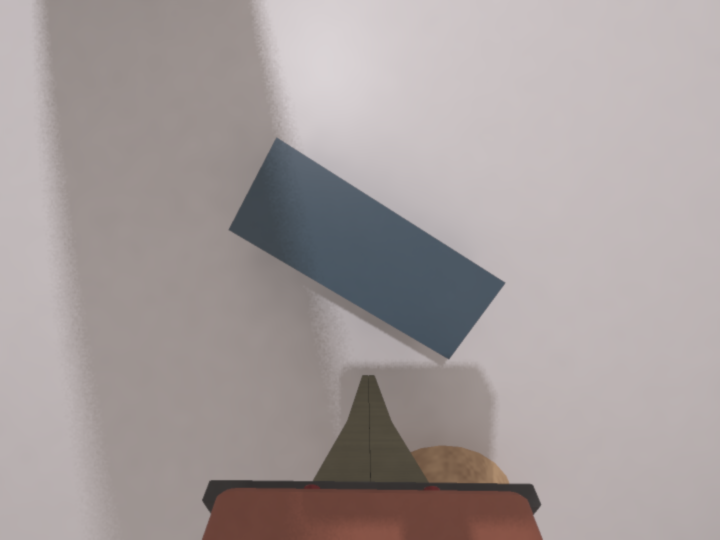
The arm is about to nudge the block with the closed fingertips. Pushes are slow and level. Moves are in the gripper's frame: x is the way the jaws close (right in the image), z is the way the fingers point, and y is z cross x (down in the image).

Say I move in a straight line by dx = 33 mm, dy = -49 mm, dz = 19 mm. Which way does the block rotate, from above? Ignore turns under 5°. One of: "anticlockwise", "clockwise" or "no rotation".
anticlockwise

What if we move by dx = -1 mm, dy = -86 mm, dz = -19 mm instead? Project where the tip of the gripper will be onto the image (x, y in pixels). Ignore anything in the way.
(370, 211)

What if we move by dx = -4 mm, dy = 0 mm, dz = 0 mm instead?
(359, 378)

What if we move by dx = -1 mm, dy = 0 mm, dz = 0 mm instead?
(366, 378)
